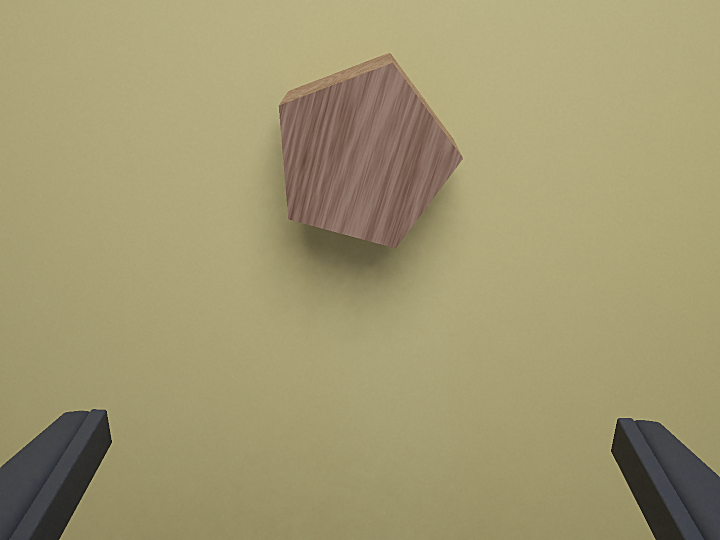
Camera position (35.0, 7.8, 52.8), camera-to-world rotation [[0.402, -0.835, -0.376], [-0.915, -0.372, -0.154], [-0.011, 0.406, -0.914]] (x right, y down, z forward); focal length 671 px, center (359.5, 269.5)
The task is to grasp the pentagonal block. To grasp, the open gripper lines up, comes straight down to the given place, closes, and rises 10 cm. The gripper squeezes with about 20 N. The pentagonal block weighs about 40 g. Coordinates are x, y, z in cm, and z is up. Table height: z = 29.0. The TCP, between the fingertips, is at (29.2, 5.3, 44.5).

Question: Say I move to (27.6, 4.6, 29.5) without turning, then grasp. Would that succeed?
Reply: No

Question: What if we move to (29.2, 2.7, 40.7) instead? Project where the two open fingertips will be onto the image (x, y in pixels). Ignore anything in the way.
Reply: (297, 356) and (662, 362)
